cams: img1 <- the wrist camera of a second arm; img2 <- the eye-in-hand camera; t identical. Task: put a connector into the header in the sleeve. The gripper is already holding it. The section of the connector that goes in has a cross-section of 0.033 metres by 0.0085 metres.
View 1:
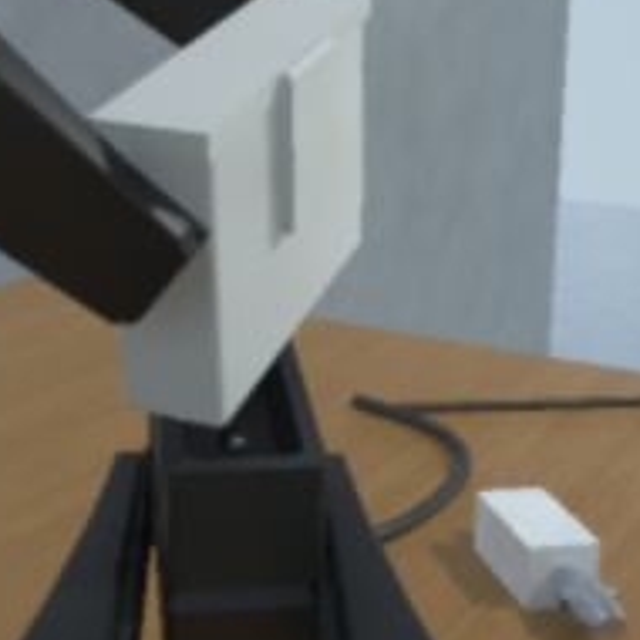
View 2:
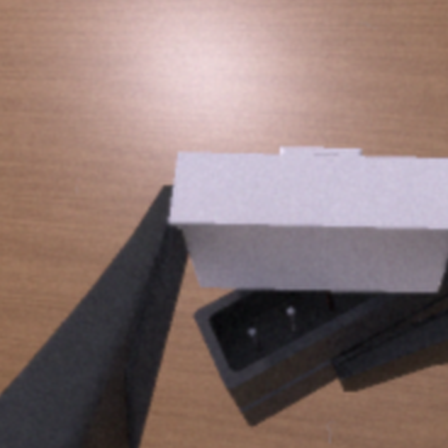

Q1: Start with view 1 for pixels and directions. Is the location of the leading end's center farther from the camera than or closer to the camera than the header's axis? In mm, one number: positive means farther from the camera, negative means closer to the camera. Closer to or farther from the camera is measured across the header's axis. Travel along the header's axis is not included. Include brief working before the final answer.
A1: View 1: leading end at (255, 314), header at (224, 351)
View 2: leading end at (319, 260), header at (327, 286)
Let g be the gap along the axis, d the offset away from view 1's camera, and s the offset to the right in view 1
s ≈ 2.6 mm
In view 1 it looks 3.1 mm out along the axis: 0.88 g + 0.47 d - 0.01 s = 3.1
In view 2 it looks -0.3 mm across the axis (right is positive): -0.98 d - 0.17 s = -0.3
Solving: g = 3.6 mm, d = -0.1 mm
Answer: -0.1

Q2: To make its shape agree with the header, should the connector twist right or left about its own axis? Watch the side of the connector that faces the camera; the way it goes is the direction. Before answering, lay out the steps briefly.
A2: Across its leading end, its midline runs from (209, 306) to (301, 323)
Matched to the header, that would run from (205, 318) to (304, 310)
So it's rolled about 29° left
Answer: right

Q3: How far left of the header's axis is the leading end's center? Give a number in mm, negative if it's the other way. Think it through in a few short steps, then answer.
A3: Leading end at (255, 314), header at (224, 351)
Gap along the axis ≈ 3.6 mm
Pushed straight in, it lands at (254, 352)
Its miss has a component of 29.6 px right
Scale that way ≈ 11.58 px/mm
Offset = 29.6 / 11.58 = 2.6 mm
Answer: -2.6

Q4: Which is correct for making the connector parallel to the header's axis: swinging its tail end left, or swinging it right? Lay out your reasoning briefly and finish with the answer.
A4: Leading end at (255, 314)
20 mm back along its center line: (248, 94)
If it were straight, that would be at (261, 88)
The difference has a component of 12.7 px left
At about 12.62 px/mm, that's 12.7 / 12.62 = 1.0 mm
Its tail end leans asin(1.0 / 20) = 3° that way, so its leading end points right
Answer: right

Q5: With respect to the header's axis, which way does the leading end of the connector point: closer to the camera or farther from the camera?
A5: farther
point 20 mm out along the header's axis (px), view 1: (228, 130)
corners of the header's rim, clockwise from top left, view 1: (162, 271), (254, 269), (306, 455), (185, 460)
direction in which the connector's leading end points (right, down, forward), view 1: [0.03, 0.91, 0.42]
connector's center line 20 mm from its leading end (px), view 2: (319, 202)
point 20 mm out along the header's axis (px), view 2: (316, 229)
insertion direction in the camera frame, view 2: [0.05, 0.57, 0.82]
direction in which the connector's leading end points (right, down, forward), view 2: [-0.02, 0.56, 0.83]
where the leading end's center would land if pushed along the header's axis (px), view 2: (321, 270)
